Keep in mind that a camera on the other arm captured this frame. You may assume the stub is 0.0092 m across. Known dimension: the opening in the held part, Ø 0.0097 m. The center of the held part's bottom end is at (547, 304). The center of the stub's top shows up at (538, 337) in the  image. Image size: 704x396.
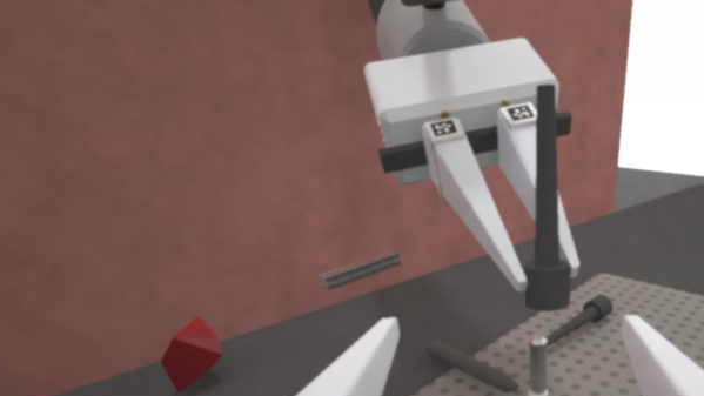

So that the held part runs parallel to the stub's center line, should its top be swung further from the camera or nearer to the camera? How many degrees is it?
nearer, 7.3°

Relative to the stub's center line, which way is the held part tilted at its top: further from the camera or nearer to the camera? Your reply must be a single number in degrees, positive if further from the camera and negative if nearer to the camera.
+7.3

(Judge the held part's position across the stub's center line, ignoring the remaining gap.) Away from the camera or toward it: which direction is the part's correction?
Away from the camera.

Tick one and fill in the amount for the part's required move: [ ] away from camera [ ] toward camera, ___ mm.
Away from camera, 11.4 mm

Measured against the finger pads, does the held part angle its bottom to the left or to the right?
left

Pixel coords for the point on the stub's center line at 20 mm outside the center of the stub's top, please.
(538, 302)

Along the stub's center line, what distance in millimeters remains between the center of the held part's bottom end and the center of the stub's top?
24.5 mm

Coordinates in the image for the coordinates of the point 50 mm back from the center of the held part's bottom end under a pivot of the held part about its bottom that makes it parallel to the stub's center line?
(549, 192)

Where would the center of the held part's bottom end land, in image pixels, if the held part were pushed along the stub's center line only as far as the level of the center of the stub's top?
(547, 348)
